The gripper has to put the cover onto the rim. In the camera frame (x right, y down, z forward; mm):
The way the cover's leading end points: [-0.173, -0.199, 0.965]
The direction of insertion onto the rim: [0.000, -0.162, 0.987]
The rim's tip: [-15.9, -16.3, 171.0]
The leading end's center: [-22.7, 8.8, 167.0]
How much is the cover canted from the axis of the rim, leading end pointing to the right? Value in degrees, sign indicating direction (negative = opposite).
-10
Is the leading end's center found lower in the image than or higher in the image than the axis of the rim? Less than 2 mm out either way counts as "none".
lower
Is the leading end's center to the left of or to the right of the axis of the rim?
left
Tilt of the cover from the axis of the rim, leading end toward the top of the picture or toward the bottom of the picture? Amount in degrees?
up, 2°
